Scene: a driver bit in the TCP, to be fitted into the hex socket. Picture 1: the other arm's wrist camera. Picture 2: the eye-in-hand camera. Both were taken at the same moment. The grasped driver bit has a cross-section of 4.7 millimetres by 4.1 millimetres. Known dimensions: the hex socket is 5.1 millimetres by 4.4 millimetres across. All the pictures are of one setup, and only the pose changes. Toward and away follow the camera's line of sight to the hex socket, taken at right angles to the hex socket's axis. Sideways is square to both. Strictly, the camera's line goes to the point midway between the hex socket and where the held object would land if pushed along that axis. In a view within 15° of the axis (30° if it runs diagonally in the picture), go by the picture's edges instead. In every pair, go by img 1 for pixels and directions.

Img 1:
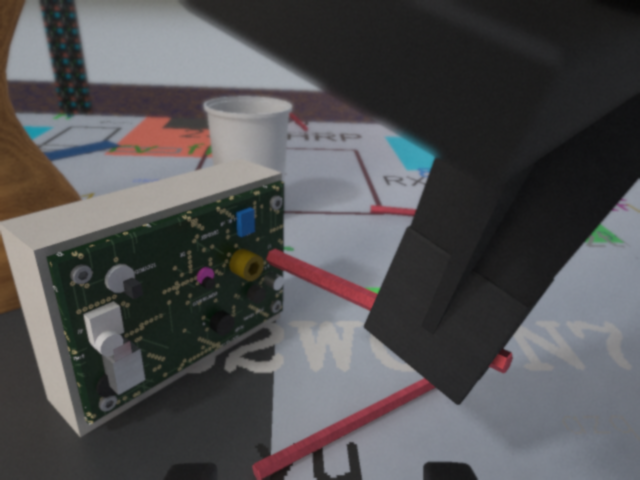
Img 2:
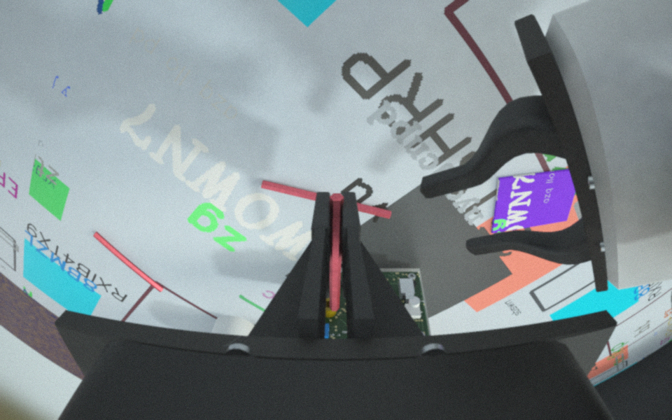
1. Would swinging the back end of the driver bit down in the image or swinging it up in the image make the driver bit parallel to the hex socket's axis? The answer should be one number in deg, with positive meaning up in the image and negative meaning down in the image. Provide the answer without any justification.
-1
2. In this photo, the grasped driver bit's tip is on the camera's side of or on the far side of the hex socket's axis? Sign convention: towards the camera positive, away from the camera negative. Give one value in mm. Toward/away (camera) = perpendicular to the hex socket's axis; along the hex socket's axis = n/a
9.4
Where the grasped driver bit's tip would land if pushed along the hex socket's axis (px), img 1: (244, 242)
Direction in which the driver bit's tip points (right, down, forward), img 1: [-0.75, -0.29, 0.60]

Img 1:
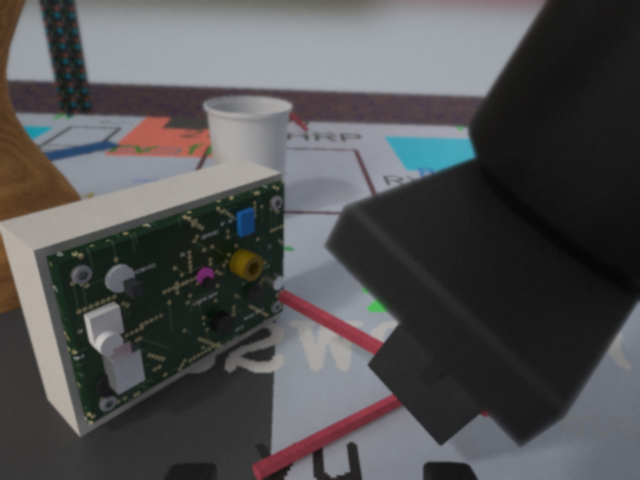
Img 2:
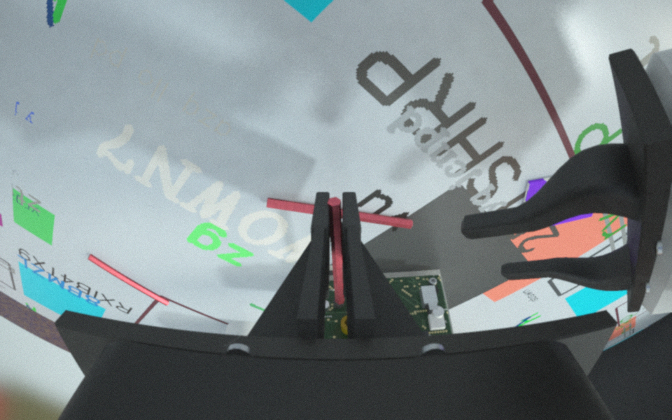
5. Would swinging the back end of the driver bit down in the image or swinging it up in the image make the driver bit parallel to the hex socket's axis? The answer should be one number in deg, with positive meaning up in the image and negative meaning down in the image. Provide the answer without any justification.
0
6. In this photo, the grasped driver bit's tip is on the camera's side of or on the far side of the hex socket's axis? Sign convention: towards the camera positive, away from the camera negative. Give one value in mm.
-8.8
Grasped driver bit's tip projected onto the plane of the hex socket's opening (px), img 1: (263, 285)
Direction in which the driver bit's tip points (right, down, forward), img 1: [-0.75, -0.33, 0.57]
